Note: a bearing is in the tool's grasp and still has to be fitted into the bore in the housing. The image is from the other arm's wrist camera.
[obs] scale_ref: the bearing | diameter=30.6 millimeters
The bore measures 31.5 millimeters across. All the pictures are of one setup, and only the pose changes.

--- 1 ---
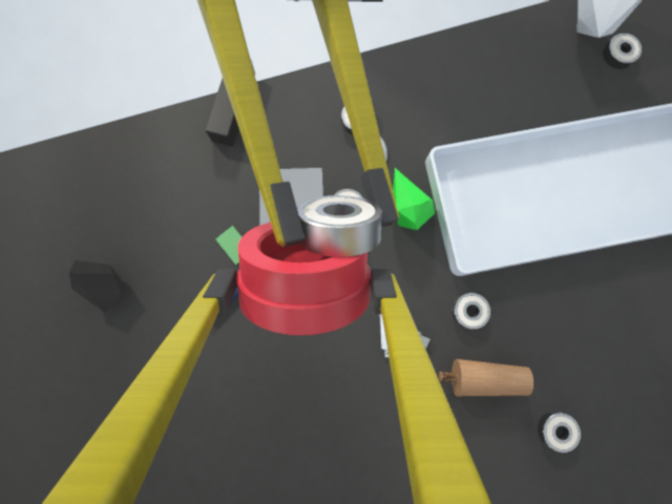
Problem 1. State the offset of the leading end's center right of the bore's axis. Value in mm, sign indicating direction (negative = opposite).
13.1

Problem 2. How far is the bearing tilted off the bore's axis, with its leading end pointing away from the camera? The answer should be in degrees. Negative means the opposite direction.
0

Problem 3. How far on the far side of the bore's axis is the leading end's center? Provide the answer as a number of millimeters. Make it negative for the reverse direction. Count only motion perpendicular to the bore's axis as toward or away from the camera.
1.7

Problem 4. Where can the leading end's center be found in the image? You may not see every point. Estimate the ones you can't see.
x=338, y=237

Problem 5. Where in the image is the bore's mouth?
x=303, y=241

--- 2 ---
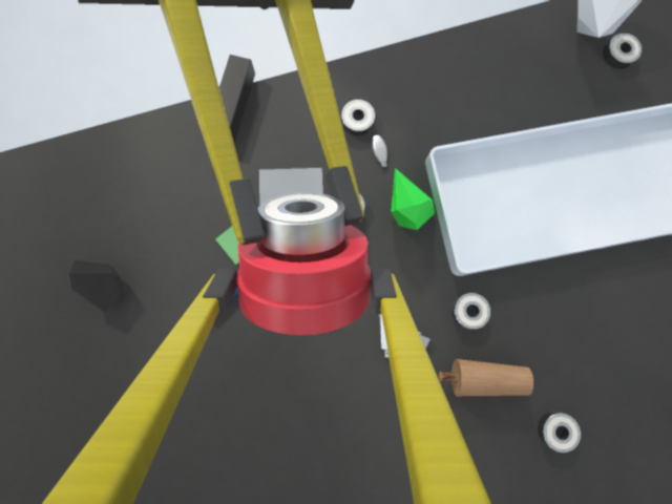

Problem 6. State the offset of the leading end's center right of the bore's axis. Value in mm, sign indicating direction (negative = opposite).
-0.1

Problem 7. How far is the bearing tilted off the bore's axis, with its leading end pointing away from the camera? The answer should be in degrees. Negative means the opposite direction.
0

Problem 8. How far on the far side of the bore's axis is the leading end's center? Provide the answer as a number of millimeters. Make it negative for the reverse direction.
0.4

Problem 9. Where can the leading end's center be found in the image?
x=302, y=235

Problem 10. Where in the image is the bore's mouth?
x=303, y=241

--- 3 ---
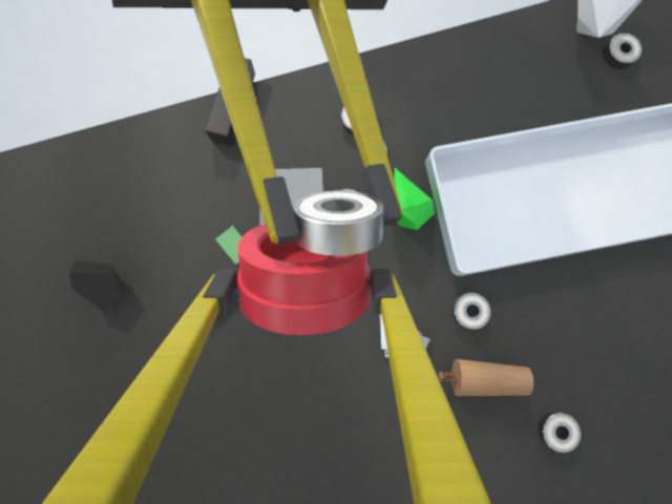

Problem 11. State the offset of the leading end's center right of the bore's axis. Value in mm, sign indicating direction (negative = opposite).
12.4

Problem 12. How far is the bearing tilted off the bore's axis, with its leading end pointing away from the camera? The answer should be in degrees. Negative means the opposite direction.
0

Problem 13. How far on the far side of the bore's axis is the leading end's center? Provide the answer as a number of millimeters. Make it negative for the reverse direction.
-7.7

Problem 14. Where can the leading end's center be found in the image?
x=338, y=235

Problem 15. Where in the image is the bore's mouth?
x=303, y=241

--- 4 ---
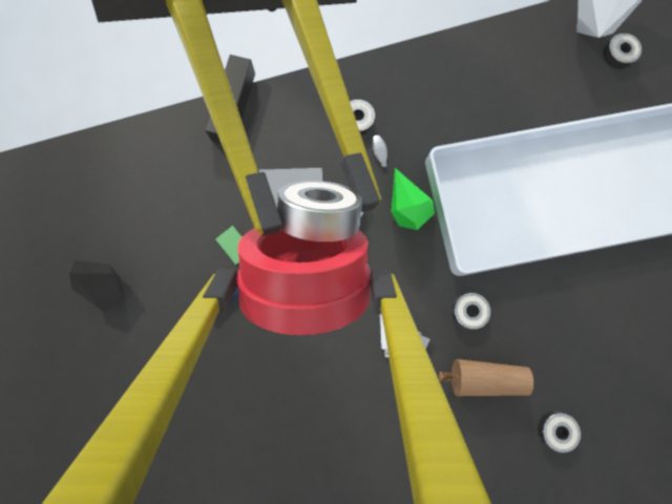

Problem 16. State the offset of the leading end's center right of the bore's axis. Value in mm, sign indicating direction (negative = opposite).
5.7

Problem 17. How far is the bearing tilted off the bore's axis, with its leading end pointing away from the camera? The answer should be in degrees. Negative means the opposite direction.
2

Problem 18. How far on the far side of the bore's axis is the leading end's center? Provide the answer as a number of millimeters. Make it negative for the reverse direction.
5.1

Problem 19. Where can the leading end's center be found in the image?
x=318, y=222

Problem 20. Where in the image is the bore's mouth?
x=303, y=241
